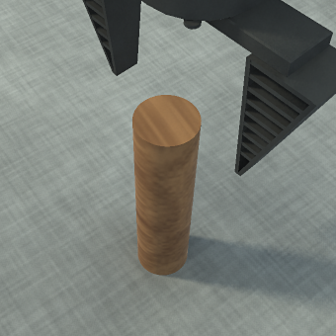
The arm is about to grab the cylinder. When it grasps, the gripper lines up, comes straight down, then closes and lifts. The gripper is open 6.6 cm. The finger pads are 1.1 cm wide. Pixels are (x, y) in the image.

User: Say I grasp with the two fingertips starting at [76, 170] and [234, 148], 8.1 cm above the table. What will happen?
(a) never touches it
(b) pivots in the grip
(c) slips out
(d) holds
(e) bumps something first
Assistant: d
